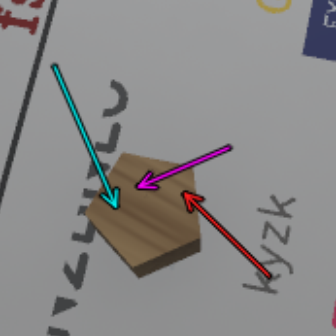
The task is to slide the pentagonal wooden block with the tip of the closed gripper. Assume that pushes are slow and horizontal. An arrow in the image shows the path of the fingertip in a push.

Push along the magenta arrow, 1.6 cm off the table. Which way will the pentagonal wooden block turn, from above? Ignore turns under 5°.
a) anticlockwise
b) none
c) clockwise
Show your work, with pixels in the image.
The push goes from (229, 147) to (139, 186).
In the image, it goes mostly left.
The center of mass is at (149, 215).
The push's line passes above the center of mass.
Pushing left, above the center of mass, turns it counterclockwise.
Answer: a
